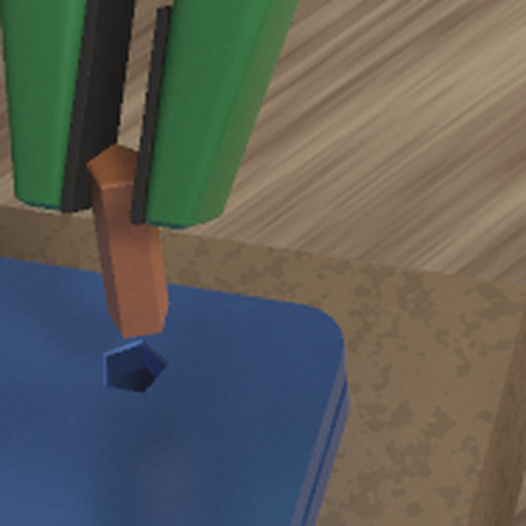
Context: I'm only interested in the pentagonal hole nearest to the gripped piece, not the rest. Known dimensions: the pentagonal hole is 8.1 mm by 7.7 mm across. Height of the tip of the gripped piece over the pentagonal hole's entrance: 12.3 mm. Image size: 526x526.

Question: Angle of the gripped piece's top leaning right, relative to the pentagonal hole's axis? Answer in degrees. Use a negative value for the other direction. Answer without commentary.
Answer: 0

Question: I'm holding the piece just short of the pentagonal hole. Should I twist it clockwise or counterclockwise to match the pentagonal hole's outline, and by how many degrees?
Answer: Clockwise, 23 degrees.

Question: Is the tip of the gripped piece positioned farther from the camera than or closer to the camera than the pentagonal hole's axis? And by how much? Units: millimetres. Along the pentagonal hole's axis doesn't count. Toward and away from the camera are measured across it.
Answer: 2.1 mm closer

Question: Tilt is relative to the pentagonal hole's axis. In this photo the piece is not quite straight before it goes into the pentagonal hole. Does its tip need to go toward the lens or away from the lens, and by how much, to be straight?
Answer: Away from the lens, 2°

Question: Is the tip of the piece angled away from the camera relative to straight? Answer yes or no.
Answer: no
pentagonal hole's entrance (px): [132, 367]
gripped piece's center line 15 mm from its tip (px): [128, 239]
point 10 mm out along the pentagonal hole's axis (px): [124, 319]
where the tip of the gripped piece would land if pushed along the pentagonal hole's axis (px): [149, 377]
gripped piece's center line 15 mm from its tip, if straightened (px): [128, 243]
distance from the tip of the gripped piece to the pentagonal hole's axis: 2.8 mm
